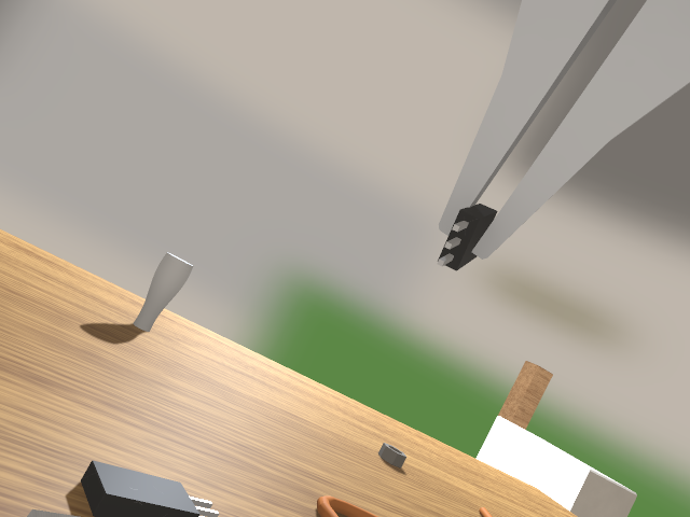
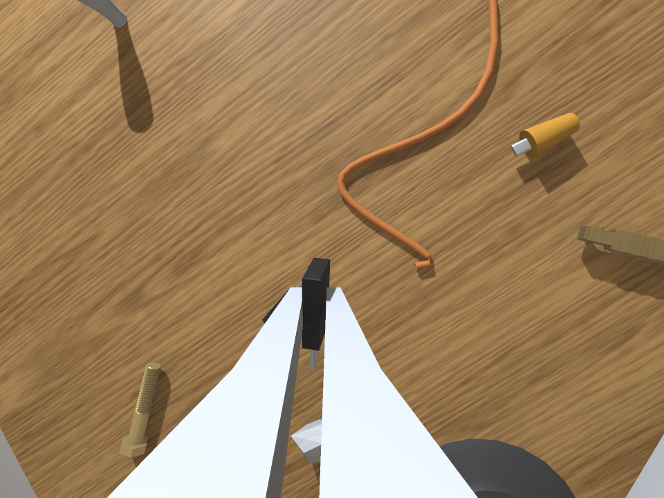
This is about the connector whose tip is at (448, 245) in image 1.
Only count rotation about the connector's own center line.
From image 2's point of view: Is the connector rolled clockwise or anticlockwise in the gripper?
Clockwise
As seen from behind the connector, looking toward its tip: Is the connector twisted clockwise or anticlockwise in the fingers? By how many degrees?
10° clockwise
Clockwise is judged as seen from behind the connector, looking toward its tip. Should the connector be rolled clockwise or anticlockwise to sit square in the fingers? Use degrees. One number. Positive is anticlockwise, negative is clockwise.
10
